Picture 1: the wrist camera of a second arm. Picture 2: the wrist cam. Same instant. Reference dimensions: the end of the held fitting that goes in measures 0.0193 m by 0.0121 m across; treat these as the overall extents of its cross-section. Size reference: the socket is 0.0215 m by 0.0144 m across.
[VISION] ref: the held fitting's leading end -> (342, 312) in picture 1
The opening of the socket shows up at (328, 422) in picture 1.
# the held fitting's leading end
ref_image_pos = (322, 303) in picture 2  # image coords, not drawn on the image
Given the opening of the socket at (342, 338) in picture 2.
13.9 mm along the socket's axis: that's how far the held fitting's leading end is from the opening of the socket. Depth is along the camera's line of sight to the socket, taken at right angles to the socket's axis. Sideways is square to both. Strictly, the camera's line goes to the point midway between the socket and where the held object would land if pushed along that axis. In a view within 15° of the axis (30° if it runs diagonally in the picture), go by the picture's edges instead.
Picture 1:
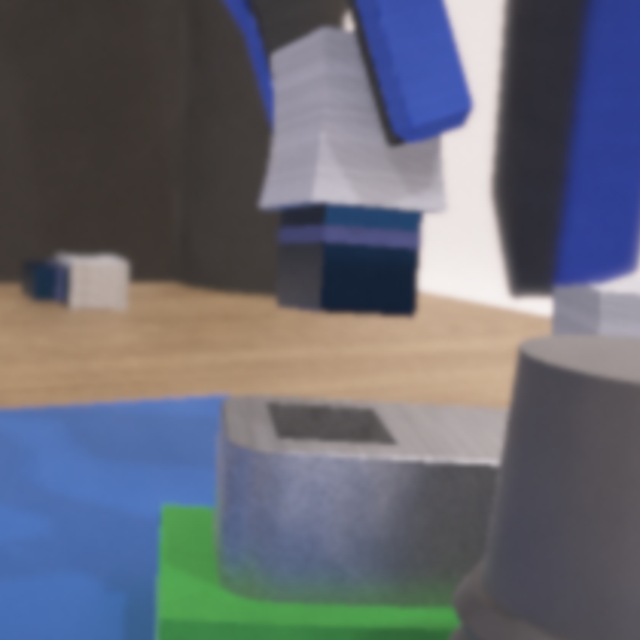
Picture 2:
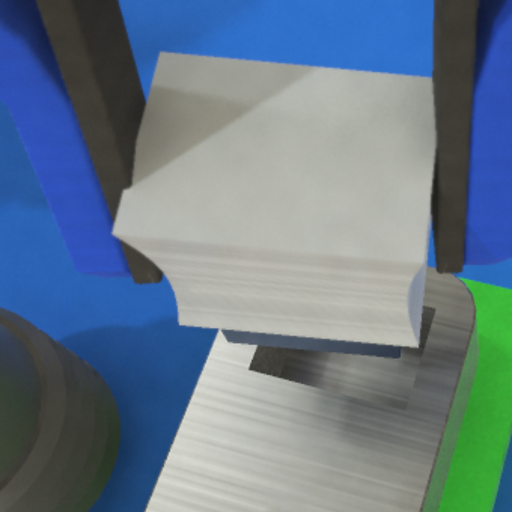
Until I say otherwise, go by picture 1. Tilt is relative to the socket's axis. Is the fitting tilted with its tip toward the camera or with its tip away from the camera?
It's tilted 6° with its tip toward the camera.
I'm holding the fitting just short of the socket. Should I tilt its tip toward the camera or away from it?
Away from the camera.
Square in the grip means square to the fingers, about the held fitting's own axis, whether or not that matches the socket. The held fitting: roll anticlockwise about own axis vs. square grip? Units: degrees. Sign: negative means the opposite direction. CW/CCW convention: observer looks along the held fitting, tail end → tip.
-8
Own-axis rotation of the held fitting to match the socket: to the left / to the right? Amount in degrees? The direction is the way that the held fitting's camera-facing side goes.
Left, 11 degrees
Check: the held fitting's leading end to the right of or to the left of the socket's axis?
Right
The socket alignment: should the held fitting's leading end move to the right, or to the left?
Left
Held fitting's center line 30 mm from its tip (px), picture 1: (358, 71)
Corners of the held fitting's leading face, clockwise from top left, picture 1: (278, 307), (362, 312), (412, 317), (320, 312)
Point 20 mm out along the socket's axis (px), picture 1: (341, 263)
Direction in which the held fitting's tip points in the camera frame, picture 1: [-0.06, 1.00, 0.03]
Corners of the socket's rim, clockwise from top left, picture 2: (285, 272), (436, 308), (405, 410), (248, 369)
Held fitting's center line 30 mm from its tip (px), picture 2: (289, 170)
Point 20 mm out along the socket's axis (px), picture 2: (312, 276)
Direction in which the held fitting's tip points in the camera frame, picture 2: [-0.04, 0.38, 0.92]
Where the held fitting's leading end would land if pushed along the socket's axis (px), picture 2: (342, 344)
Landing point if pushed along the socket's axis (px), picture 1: (333, 422)
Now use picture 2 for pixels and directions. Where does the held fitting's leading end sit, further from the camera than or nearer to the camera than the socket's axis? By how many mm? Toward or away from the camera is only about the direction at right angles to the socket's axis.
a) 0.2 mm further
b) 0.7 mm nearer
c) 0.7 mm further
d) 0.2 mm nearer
b
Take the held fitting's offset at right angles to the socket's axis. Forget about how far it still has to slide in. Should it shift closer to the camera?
No
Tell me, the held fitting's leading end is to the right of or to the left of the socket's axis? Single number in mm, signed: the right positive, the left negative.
-0.3
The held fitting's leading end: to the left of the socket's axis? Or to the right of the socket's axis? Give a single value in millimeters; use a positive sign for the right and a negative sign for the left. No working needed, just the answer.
-0.3
